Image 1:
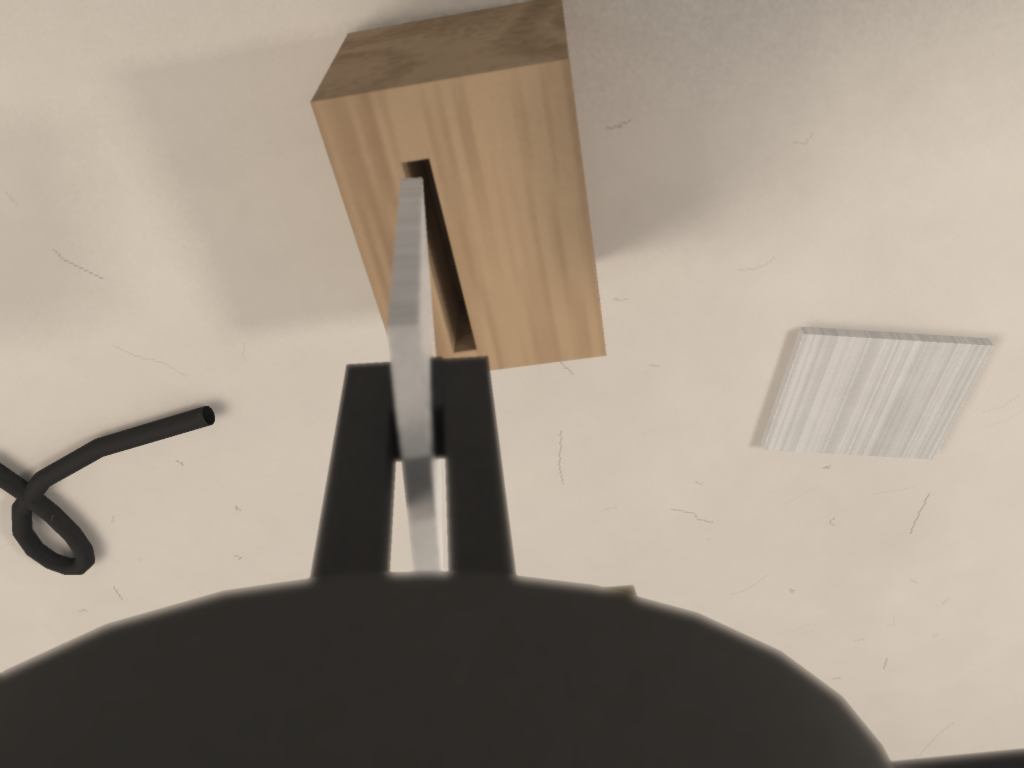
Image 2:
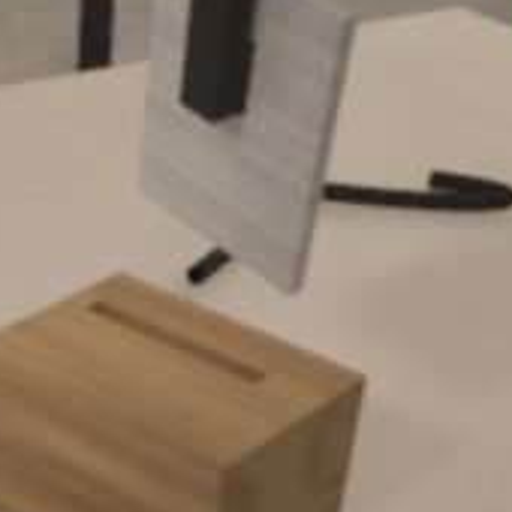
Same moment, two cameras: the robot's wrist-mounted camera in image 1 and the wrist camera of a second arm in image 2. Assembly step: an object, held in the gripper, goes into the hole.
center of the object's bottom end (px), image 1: (421, 300)
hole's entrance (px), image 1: (442, 264)
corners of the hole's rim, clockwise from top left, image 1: (402, 163), (429, 158), (476, 350), (453, 353)
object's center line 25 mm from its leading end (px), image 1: (420, 361)
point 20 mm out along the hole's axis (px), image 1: (434, 312)
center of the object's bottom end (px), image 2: (216, 238)
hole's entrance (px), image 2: (174, 339)
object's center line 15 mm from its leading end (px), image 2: (224, 178)
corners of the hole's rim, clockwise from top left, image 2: (85, 307), (101, 299), (270, 374), (254, 384)
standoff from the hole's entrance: 0.0289 m
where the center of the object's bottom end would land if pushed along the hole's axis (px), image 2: (204, 353)
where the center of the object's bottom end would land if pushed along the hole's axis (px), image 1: (434, 229)

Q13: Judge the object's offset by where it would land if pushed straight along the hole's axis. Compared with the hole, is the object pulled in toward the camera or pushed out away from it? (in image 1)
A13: Pulled in

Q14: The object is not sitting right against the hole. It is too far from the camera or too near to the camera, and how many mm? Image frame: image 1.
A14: Too near to the camera, by 8.6 mm.

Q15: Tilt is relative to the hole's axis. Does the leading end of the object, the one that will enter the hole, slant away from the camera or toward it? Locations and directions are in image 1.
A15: away

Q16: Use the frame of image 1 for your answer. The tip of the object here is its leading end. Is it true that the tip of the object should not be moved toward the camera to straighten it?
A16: No

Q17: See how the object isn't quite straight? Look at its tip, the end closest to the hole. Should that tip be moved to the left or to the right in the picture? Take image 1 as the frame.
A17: Right

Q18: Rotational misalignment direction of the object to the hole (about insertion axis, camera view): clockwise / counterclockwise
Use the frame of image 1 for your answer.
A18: clockwise

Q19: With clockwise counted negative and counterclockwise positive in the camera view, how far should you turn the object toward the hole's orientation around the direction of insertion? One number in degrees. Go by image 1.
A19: +9°

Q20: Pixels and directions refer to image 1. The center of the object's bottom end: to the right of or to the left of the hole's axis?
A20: left

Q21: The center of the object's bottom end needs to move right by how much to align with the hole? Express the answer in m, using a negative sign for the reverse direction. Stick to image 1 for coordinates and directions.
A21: +0.0031

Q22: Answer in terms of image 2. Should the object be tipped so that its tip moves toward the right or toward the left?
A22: Its tip should move toward the right.
